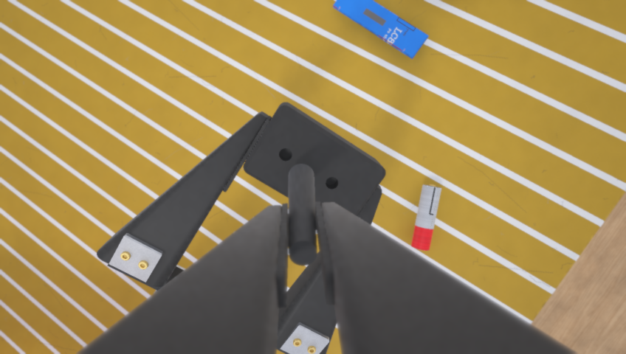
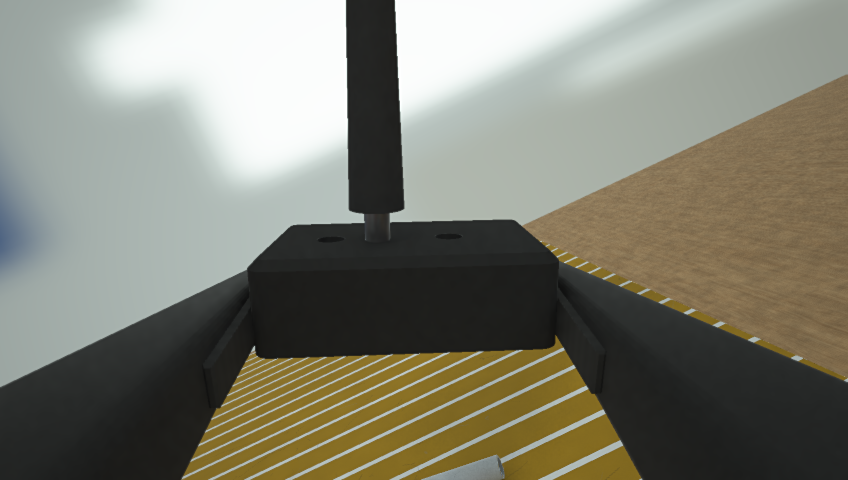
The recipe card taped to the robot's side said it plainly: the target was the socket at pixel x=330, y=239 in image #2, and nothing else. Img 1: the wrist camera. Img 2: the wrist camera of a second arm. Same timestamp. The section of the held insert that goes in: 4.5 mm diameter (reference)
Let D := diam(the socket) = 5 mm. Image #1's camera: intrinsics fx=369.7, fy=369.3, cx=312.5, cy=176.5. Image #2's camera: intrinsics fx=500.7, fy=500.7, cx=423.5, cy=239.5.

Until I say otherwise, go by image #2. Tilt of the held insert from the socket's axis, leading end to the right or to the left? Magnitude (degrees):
0°

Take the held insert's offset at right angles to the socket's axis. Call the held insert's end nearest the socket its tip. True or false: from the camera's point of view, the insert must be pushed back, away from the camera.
True

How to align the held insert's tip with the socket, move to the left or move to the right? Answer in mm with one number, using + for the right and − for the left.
-8.3

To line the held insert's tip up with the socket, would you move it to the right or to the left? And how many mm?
8.3 mm left

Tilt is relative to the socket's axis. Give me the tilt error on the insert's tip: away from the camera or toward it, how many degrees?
Away from the camera, 2°

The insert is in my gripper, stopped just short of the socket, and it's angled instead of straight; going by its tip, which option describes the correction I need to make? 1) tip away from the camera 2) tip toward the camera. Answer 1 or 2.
2
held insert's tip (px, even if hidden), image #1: [301, 171]
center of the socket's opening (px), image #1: [285, 154]
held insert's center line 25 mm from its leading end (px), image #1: [301, 194]
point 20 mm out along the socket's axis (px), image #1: [284, 168]
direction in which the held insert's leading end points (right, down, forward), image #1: [-0.04, -0.31, 0.95]
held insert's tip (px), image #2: [377, 239]
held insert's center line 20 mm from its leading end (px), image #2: [374, 124]
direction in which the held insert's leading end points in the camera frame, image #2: [0.01, 0.97, 0.26]
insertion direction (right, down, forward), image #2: [0.02, 0.97, 0.23]
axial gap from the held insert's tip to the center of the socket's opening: 0.2 mm
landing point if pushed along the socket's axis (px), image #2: [377, 240]
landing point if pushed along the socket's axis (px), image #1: [301, 171]

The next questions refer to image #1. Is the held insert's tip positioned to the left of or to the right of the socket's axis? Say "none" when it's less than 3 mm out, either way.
right

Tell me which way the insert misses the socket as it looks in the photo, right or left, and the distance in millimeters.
Right, 5.9 millimeters
